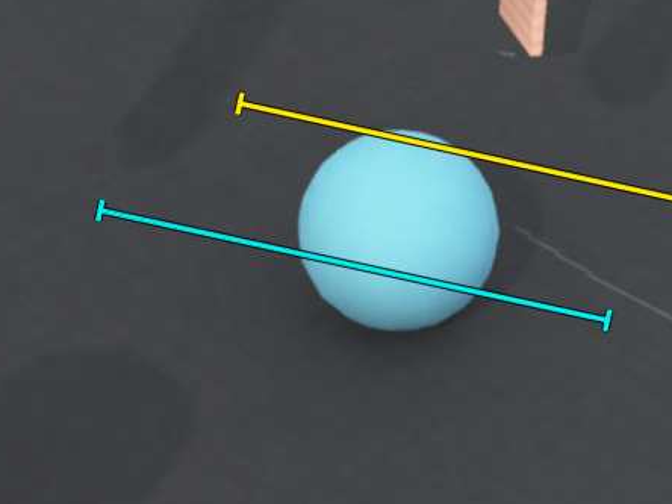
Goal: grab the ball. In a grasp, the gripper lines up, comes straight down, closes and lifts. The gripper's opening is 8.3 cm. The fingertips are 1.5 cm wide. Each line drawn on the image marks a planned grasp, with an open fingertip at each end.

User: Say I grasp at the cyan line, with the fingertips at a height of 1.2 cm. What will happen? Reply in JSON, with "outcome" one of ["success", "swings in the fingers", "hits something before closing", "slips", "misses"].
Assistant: {"outcome": "success"}
